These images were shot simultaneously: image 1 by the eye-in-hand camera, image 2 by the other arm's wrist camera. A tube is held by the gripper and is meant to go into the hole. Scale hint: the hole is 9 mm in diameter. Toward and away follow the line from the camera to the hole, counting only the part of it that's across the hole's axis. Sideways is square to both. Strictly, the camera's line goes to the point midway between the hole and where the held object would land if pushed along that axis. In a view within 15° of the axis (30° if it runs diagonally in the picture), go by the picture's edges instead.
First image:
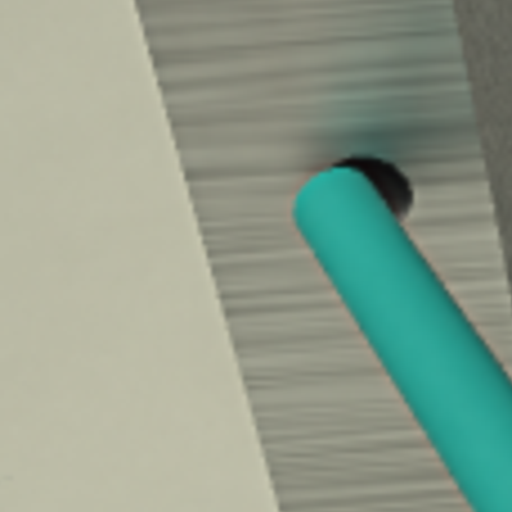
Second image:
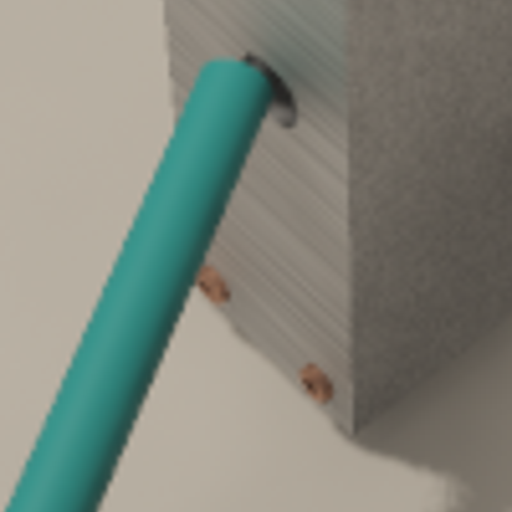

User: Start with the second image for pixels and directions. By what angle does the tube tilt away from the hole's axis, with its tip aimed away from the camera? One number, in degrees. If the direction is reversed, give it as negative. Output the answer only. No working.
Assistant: 18

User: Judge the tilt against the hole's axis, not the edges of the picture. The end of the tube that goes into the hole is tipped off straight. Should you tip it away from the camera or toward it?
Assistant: toward

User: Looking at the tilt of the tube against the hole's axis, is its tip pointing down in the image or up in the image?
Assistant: up

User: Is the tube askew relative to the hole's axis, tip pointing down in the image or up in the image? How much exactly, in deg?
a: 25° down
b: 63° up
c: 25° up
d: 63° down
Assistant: c

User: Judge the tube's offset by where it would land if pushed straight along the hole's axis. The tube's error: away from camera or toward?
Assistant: Away from the camera.

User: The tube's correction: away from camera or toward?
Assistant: Toward the camera.
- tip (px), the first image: (334, 205)
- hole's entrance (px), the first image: (367, 194)
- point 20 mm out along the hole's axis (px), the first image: (318, 322)
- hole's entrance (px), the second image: (269, 91)
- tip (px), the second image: (236, 84)
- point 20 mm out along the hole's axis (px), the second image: (119, 196)
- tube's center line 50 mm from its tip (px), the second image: (63, 483)
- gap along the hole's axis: 2.2 mm
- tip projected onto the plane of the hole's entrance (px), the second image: (252, 73)
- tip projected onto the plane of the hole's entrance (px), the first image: (339, 192)

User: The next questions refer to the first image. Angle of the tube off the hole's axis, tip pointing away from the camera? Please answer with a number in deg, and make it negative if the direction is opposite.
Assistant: 16

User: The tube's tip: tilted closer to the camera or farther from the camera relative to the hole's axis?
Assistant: farther
